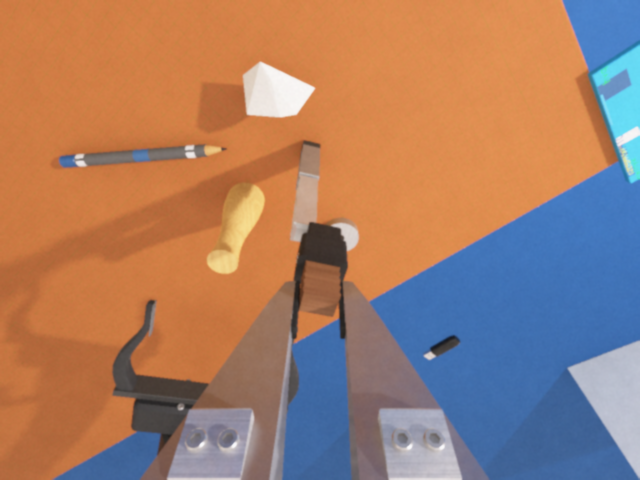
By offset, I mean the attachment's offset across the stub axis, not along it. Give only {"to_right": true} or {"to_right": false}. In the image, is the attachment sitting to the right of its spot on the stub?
{"to_right": true}
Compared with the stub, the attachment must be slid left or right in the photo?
Left
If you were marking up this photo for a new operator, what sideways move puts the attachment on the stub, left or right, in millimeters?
Left, 10.5 mm
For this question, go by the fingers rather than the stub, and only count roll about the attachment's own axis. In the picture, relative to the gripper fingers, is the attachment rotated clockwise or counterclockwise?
It's rotated clockwise.
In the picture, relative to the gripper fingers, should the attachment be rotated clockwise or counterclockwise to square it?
It should be rotated counterclockwise.
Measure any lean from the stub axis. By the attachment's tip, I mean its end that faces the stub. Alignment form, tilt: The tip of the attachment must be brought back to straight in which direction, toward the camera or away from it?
The tip must be brought back 2° toward the camera.
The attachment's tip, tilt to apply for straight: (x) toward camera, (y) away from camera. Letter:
x
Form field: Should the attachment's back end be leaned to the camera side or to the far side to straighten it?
The back end should be leaned 2° to the far side.
